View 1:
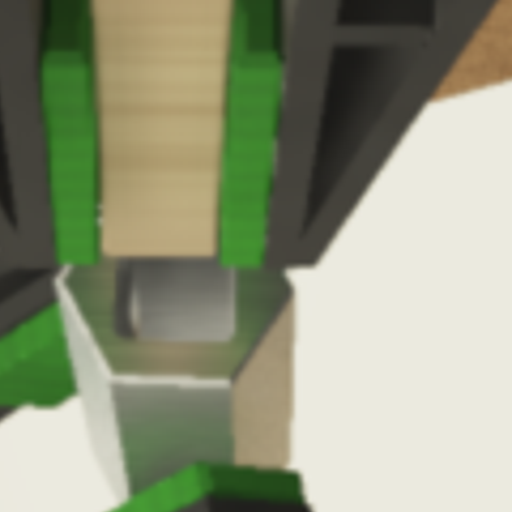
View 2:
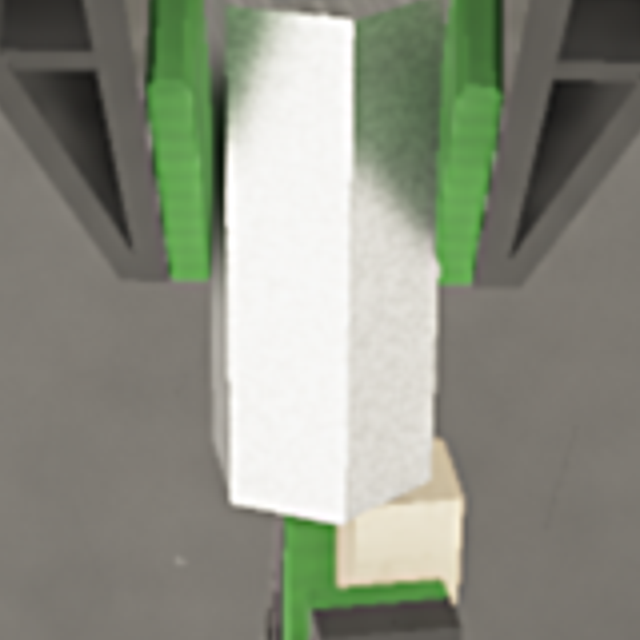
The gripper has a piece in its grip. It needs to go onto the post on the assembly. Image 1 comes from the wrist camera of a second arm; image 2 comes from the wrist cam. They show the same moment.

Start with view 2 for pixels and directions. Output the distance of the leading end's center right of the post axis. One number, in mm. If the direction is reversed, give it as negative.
-5

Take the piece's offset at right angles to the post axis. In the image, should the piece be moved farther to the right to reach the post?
Yes

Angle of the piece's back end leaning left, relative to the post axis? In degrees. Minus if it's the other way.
+0.6

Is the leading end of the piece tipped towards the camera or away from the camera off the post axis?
Towards

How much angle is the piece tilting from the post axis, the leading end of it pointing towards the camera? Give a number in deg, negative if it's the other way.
+2.5

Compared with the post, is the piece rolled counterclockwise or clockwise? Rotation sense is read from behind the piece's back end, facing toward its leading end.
Counterclockwise
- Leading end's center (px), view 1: (175,283)
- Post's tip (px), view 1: (160,203)
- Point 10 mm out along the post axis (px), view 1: (159,270)
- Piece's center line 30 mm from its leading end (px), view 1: (191,451)
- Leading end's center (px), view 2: (320,464)
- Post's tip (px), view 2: (400,472)
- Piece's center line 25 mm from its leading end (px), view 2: (323,79)
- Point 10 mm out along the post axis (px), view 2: (406,331)
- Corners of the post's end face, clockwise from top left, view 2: (339,446), (442,438), (463,499), (356,508)
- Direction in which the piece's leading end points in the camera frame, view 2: [-0.01, 0.88, 0.47]
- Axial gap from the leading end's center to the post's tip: 0 mm
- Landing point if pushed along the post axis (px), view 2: (320,470)
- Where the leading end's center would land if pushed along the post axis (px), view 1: (175,281)

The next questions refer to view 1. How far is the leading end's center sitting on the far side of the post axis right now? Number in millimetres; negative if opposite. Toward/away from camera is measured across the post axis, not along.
-5

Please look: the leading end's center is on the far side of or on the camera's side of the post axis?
Camera's side
